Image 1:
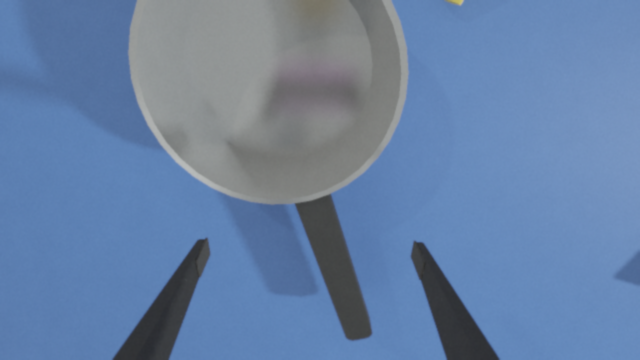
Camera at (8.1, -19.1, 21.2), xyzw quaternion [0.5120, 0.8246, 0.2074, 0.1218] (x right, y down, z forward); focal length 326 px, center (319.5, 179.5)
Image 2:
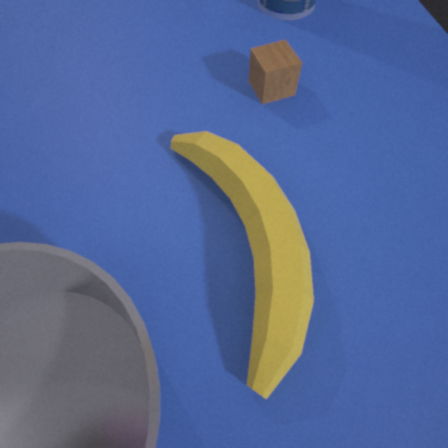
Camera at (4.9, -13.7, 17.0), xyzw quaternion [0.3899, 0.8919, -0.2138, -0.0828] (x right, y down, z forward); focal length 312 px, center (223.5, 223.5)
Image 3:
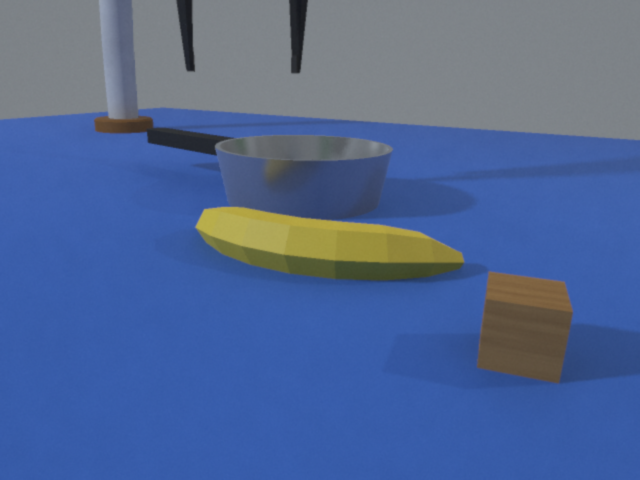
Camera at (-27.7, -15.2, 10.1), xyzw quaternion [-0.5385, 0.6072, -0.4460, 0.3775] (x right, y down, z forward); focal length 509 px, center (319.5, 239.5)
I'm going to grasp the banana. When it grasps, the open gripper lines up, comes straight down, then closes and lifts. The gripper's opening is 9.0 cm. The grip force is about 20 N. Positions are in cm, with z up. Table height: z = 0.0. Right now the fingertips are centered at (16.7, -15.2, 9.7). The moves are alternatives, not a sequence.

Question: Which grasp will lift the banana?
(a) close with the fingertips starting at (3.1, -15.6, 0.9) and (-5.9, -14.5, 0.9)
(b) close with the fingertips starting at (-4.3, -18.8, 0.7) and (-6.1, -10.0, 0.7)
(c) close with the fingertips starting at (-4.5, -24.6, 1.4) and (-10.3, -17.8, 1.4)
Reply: (a)

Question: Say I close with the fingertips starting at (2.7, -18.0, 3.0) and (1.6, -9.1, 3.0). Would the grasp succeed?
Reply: No

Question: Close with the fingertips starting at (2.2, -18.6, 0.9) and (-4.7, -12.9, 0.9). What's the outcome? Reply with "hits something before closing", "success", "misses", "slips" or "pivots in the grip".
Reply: success

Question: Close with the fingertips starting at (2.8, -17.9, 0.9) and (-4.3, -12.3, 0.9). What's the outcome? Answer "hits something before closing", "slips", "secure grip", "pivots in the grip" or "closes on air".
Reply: secure grip

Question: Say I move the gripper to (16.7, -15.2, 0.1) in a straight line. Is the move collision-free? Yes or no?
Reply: No

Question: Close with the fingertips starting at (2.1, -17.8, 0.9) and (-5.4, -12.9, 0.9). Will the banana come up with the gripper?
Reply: Yes

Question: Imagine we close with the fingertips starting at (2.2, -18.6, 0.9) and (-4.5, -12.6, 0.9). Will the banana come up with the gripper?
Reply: Yes.
